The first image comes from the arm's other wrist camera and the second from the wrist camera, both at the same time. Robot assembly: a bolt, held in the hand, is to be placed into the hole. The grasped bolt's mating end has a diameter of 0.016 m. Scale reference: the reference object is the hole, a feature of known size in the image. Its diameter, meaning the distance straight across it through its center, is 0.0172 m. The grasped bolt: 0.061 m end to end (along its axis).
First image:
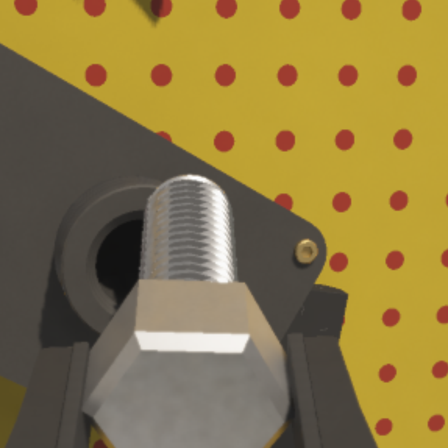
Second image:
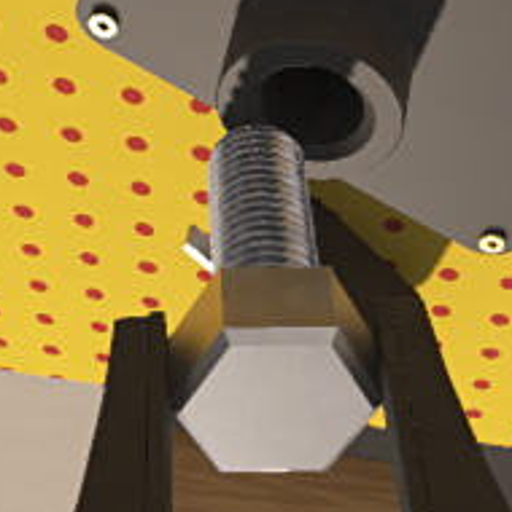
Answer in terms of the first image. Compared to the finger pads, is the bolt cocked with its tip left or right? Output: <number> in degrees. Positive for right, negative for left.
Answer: 0
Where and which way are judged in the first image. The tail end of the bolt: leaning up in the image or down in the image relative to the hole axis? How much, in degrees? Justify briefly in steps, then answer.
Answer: Tip at [188, 213]
50 mm back along its center line: [188, 370]
If it were straight, that would be at [267, 271]
The difference has a component of 100.8 px down in the image
At about 7.0 px/mm, that's 100.8 / 7.0 = 14.4 mm
Its tail end leans asin(14.4 / 50) = 17° that way, so its tip points up in the image
So: down, 17°
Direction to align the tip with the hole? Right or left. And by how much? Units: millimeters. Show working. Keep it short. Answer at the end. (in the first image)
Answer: Tip at [188, 213], hole at [143, 267]
Gap along the axis ≈ 2.7 mm
Pushed straight in, it lands at [185, 211]
Its miss has a component of 42.7 px right
Scale that way ≈ 5.35 px/mm
Offset = 42.7 / 5.35 = 8.0 mm
So: left, 8.0 mm
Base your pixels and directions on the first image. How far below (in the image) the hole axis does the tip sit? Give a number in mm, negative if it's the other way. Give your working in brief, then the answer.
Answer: Tip at [188, 213], hole at [143, 267]
Gap along the axis ≈ 2.7 mm
Pushed straight in, it lands at [185, 211]
Its miss has a component of 54.5 px up in the image
Scale that way ≈ 5.39 px/mm
Offset = 54.5 / 5.39 = 10.1 mm
So: -10.1
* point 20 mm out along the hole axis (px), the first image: [164, 292]
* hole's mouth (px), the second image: [309, 115]
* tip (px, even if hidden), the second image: [256, 164]
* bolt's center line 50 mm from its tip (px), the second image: [273, 356]
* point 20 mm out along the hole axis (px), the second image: [289, 210]
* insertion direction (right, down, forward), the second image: [0.14, -0.85, 0.52]
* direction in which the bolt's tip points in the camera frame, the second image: [-0.08, -0.67, 0.74]
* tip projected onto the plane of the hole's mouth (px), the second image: [259, 152]
